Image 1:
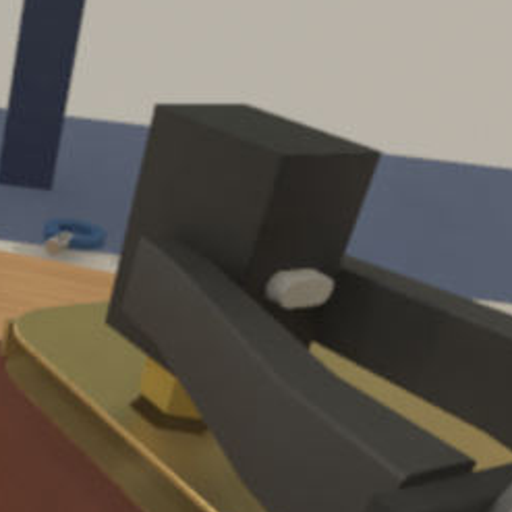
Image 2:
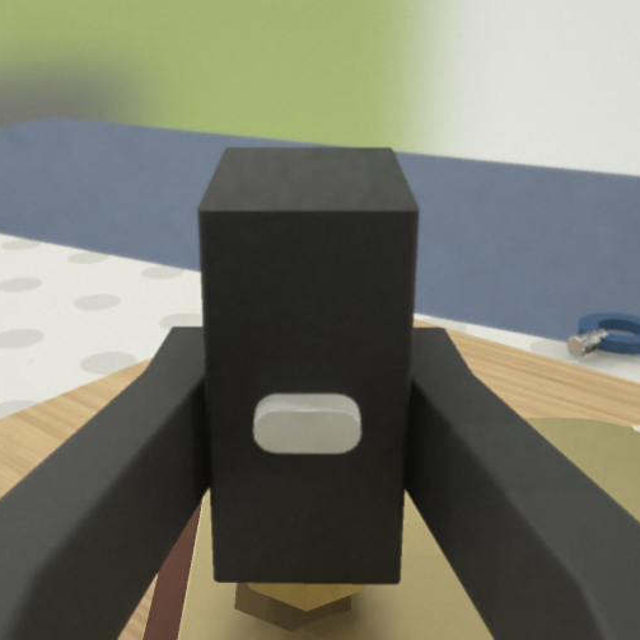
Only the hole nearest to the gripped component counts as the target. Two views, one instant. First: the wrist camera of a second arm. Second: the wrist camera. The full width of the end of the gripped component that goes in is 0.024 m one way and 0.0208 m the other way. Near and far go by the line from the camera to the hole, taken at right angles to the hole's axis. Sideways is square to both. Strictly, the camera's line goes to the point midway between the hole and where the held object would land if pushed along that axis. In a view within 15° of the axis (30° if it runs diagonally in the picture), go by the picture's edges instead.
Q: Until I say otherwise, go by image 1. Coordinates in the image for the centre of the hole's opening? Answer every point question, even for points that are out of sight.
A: [172, 411]
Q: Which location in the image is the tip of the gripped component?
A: [182, 398]
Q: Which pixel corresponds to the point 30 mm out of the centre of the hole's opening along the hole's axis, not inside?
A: [201, 311]
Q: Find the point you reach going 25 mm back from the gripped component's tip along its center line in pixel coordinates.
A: [206, 315]
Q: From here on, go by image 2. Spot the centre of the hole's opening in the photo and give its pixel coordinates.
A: [293, 586]
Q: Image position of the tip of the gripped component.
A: [306, 569]
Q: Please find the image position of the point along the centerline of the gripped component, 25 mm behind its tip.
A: [307, 450]
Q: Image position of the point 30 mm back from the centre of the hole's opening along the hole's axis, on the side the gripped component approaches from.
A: [292, 443]
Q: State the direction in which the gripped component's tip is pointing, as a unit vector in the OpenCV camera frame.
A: [0.01, 0.93, 0.37]
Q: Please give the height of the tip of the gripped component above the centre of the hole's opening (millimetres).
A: 3.6
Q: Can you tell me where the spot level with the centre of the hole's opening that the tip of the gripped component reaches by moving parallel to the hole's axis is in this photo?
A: [306, 585]
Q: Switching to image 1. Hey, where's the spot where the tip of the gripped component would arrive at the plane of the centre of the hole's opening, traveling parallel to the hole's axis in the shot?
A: [179, 409]
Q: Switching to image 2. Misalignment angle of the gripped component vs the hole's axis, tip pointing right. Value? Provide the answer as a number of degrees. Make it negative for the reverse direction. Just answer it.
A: 0.0
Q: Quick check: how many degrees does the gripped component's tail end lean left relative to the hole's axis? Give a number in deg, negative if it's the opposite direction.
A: 0.0
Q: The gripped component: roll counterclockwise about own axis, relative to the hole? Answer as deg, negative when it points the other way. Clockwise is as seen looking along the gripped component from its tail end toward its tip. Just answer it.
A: -0.6
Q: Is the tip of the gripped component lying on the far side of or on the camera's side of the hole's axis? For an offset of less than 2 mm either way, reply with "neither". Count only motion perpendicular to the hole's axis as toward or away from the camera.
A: neither
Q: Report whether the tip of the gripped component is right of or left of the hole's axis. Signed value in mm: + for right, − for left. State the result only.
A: 2.4
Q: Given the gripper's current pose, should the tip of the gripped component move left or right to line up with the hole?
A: Left
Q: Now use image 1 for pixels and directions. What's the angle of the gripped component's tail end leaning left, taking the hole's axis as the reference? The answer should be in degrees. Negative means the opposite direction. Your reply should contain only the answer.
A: 0.0
